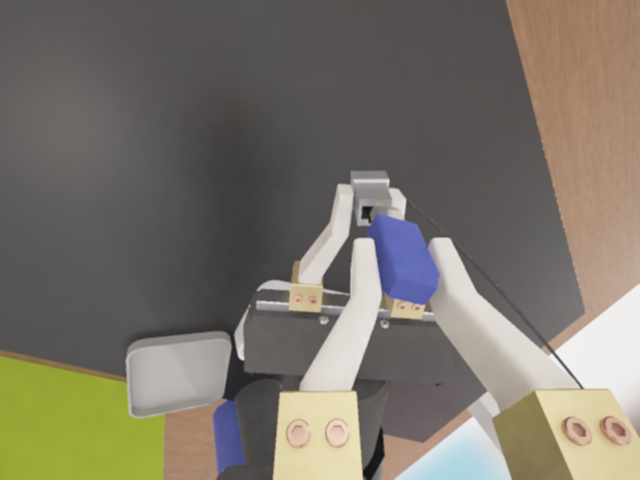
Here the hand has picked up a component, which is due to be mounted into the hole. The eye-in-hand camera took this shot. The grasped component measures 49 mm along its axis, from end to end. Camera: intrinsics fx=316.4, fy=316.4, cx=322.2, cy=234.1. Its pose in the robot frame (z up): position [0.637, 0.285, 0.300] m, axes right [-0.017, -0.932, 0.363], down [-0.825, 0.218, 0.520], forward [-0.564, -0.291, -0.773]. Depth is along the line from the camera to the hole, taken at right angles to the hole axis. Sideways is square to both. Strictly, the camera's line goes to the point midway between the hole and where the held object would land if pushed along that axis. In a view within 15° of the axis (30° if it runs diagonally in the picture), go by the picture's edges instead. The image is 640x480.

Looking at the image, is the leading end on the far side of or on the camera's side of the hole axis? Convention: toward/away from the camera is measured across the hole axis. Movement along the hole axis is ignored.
Camera's side

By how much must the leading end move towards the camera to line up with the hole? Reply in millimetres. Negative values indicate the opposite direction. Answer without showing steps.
-2

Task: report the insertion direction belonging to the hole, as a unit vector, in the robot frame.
[0.00, -0.36, -0.93]

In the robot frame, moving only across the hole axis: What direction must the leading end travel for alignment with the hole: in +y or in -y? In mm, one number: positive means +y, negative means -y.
3

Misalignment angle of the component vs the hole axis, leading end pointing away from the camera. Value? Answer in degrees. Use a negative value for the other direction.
0

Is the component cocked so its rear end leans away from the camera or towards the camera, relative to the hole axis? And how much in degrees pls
0 degrees

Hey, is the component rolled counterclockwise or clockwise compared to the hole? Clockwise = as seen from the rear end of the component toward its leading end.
Clockwise

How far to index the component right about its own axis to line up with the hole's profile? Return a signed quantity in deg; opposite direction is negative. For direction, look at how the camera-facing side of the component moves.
-19

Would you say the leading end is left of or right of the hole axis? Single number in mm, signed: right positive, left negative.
5

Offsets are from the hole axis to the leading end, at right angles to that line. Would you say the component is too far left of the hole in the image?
No

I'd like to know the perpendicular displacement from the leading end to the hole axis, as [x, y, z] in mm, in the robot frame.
[-3.4, 3.4, -1.3]

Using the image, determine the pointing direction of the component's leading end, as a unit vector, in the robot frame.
[0.00, -0.36, -0.93]

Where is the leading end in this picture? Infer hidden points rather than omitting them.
(385,211)

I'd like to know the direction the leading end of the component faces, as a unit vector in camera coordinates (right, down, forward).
[-0.01, -0.57, 0.82]

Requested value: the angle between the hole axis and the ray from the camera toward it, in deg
32

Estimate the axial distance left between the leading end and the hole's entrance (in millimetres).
4

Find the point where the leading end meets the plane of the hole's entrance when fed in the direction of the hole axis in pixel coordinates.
(383,206)
